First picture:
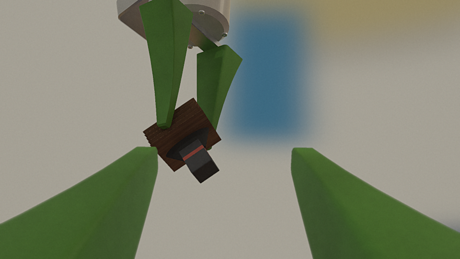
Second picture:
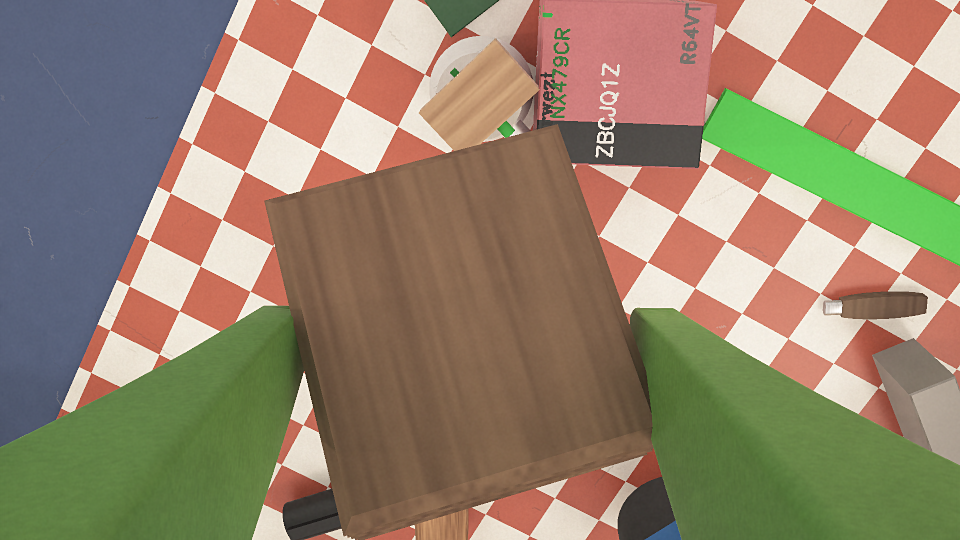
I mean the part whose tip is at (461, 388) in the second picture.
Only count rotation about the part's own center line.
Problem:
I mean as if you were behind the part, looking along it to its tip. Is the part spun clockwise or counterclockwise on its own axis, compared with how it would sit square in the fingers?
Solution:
counterclockwise

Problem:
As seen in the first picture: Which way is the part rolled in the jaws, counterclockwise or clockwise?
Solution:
clockwise

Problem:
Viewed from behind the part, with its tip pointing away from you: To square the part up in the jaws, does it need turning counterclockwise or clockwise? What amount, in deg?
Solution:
clockwise, 16.5°

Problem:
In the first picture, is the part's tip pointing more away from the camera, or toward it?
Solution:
toward
